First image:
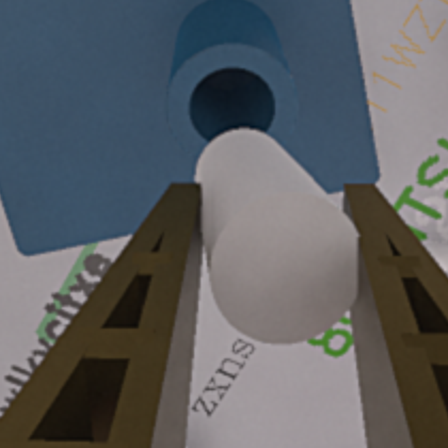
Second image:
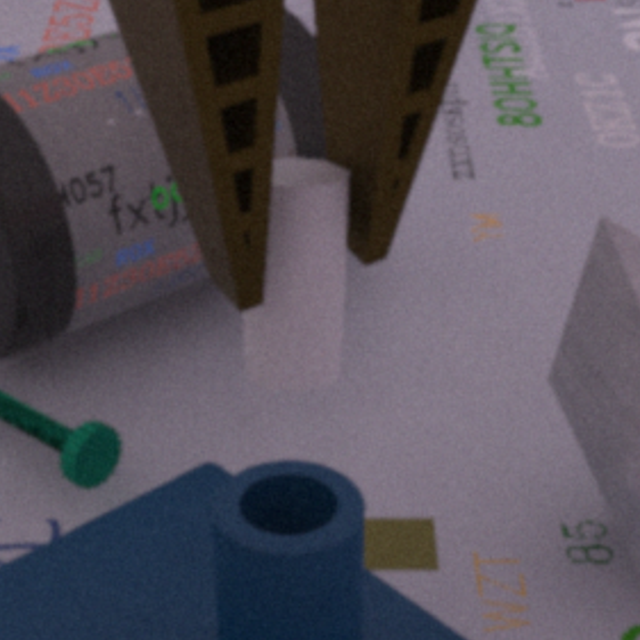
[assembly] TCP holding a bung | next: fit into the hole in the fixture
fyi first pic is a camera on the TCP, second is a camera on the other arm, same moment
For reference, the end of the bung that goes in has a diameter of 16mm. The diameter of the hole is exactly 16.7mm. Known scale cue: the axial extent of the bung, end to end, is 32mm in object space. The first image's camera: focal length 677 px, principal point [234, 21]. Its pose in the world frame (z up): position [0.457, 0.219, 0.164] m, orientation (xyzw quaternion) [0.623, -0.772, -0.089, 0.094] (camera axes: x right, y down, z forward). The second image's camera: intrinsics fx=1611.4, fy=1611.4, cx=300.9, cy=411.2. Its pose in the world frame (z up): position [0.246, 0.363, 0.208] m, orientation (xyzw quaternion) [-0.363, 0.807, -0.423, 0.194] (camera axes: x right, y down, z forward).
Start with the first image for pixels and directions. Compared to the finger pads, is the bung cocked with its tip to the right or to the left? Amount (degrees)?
Left, 10°
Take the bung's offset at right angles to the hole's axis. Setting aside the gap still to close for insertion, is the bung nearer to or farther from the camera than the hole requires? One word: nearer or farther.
farther
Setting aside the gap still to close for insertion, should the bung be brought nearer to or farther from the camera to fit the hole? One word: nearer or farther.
nearer
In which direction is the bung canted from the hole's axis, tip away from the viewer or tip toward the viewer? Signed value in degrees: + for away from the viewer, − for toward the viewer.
9
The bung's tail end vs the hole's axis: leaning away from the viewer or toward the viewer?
Toward
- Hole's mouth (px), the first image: [232, 108]
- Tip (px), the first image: [242, 175]
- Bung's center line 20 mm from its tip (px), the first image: [266, 224]
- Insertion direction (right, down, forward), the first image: [-0.03, -0.26, 0.97]
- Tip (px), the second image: [292, 373]
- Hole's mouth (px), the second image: [288, 503]
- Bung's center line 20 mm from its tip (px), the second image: [292, 252]
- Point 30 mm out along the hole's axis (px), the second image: [286, 352]
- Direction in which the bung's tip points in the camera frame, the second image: [0.00, 0.92, 0.39]
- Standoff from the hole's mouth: 26 mm
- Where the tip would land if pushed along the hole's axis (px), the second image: [294, 504]
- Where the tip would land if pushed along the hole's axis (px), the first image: [236, 111]
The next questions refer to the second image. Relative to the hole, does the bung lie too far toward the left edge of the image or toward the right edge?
It lies too far toward the right edge.
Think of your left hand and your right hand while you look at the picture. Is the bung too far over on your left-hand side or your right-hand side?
It's too far over on the right-hand side.
